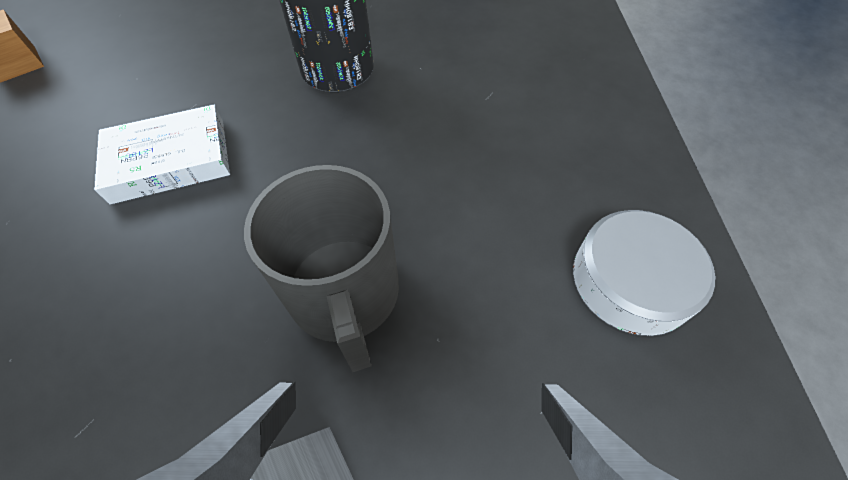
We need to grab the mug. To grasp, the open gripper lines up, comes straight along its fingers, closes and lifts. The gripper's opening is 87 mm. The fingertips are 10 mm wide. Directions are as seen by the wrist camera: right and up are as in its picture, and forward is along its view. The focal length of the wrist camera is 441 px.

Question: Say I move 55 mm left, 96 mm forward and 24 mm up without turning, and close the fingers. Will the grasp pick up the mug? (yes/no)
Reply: yes
